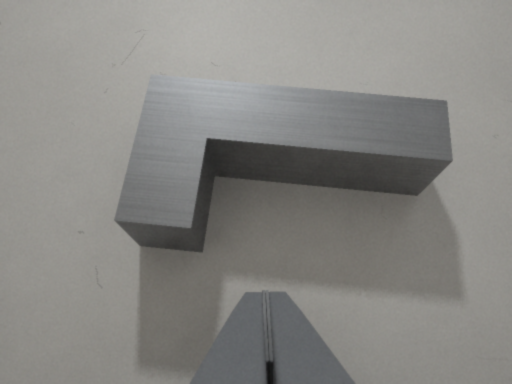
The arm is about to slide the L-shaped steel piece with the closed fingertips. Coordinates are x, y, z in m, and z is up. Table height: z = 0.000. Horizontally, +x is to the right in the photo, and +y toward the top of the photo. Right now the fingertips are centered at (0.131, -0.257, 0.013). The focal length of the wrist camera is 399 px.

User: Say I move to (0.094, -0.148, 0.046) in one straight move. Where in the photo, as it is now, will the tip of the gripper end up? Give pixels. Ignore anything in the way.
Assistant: (172, 14)

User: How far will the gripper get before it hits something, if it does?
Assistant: About 0.042 m
